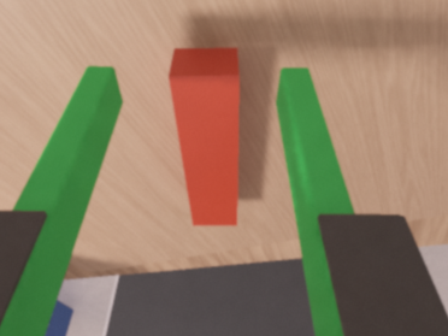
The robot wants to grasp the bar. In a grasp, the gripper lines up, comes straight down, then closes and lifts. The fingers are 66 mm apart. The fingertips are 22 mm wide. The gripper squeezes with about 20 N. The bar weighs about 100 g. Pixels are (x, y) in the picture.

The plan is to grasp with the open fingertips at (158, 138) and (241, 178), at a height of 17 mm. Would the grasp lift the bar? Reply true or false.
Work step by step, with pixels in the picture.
Way in: a finger hits the bar at (232, 193).
Answer: false
